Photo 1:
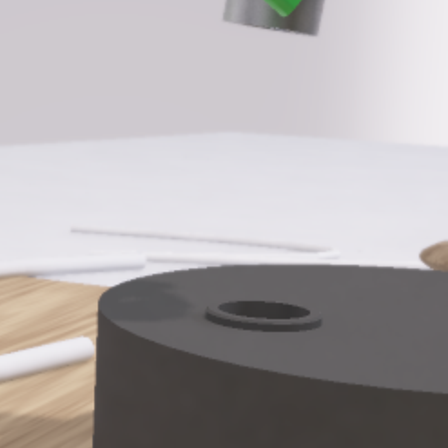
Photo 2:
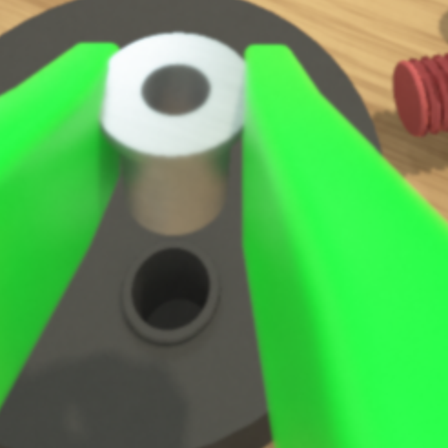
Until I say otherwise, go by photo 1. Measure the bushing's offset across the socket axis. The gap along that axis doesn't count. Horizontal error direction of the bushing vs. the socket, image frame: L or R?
L
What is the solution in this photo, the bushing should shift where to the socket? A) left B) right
B
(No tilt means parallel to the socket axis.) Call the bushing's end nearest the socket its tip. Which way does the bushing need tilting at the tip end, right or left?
Right
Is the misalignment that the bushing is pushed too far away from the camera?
No
